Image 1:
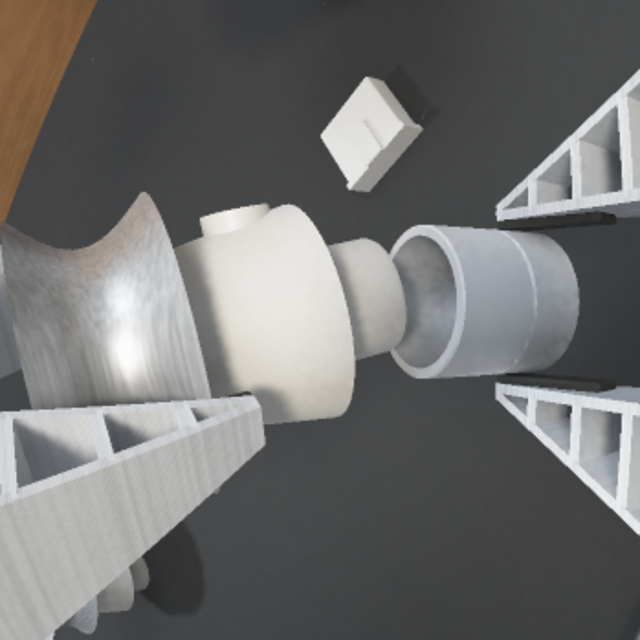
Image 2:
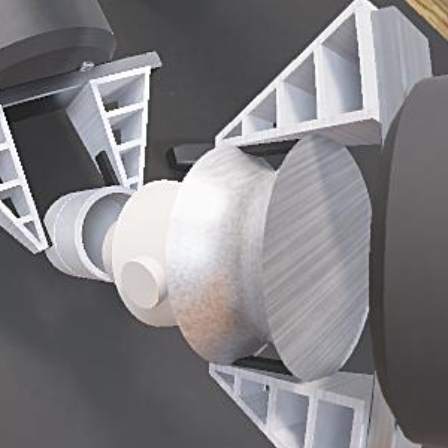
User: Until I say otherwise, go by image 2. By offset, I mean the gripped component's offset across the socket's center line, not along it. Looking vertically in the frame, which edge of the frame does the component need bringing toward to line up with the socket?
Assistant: The top edge
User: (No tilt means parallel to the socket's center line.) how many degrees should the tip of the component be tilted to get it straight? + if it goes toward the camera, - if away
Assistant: -14°
